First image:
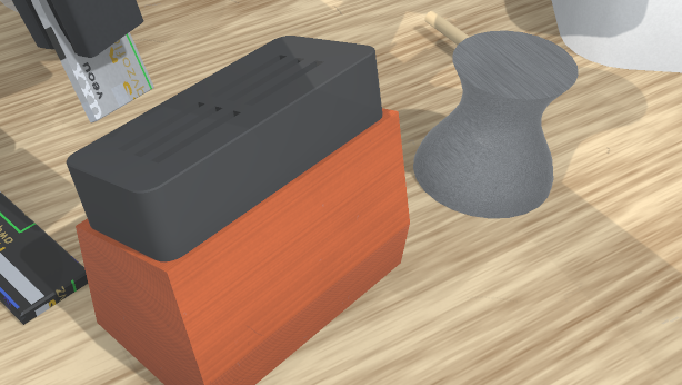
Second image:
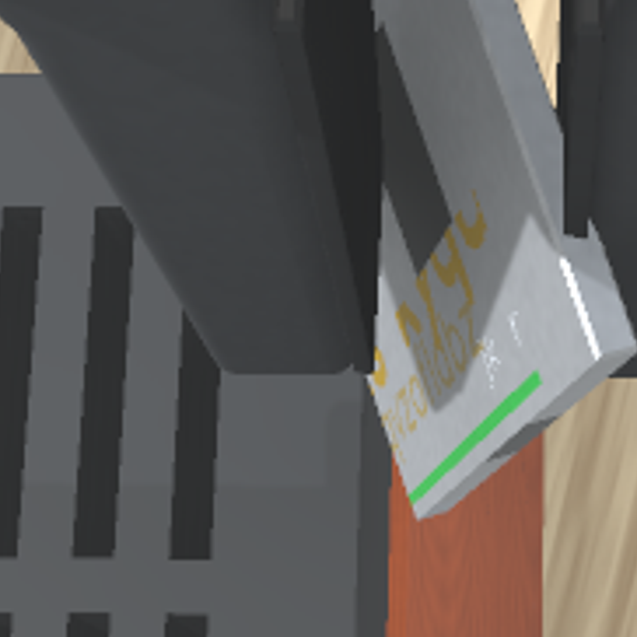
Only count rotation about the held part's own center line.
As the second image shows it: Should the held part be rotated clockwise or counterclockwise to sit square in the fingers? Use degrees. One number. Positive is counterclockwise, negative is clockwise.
-20.9
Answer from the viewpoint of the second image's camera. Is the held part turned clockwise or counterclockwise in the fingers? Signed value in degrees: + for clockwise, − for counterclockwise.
-20.9
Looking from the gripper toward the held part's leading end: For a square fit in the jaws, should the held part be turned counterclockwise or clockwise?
clockwise
